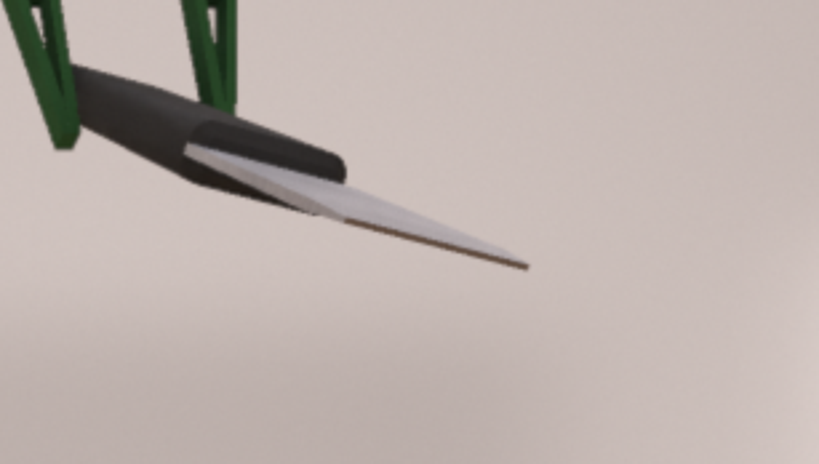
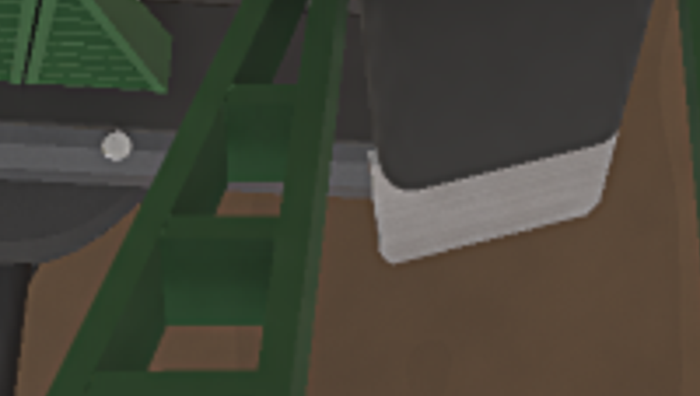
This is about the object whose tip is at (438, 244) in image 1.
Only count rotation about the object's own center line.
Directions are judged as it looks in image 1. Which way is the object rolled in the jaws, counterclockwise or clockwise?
Clockwise
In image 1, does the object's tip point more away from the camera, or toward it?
Toward
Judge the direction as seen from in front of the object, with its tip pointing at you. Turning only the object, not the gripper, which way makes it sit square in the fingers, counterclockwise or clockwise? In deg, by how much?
Counterclockwise, 14°
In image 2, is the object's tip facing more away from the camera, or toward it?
Away
